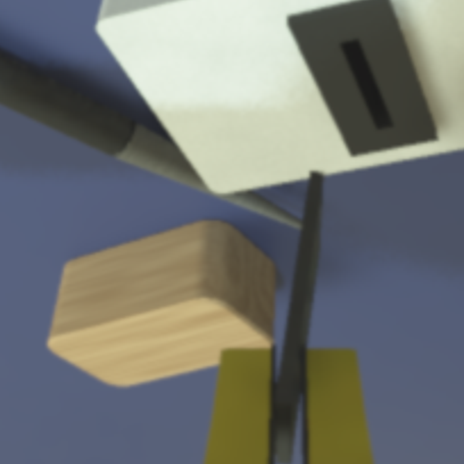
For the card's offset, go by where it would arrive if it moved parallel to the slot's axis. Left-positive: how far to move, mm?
-10.0 mm
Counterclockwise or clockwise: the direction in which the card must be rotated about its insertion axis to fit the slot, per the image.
counterclockwise
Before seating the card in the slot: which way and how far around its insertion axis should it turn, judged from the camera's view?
counterclockwise 18°
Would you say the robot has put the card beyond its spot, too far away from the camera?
Yes
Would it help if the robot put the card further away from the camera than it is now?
No
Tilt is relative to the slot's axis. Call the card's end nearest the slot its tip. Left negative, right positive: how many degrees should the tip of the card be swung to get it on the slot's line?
-9°
